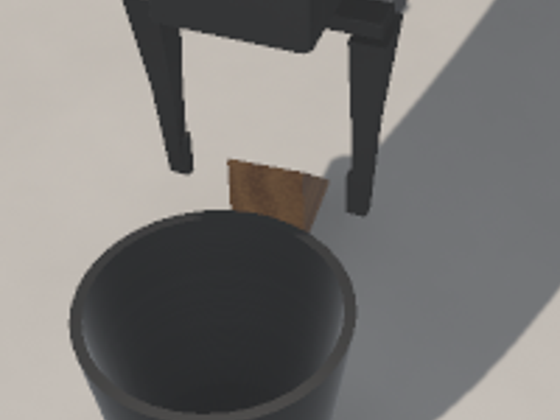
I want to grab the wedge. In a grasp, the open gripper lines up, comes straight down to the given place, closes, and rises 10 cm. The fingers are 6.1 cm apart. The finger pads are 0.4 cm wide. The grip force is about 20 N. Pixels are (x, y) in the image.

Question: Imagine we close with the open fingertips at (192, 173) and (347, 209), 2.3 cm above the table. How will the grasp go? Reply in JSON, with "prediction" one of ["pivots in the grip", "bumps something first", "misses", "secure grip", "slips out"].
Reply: {"prediction": "secure grip"}
